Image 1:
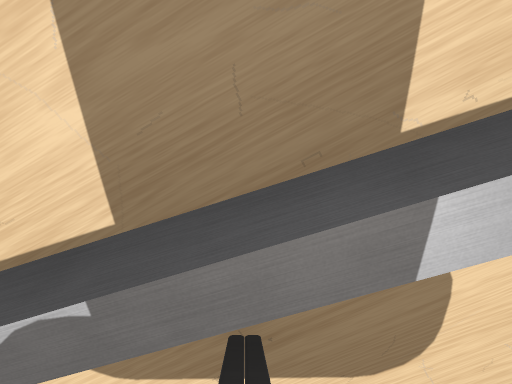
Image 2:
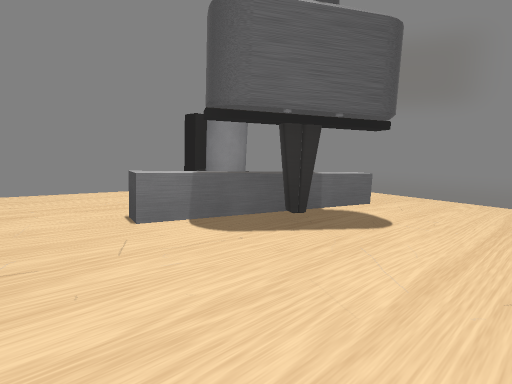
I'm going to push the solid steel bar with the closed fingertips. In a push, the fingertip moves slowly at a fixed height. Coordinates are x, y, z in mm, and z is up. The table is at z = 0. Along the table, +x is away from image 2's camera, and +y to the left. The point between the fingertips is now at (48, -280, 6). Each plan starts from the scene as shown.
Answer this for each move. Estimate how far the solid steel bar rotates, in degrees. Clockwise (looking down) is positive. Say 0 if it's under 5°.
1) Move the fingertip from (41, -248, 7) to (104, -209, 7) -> 28
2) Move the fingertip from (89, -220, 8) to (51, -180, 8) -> 0
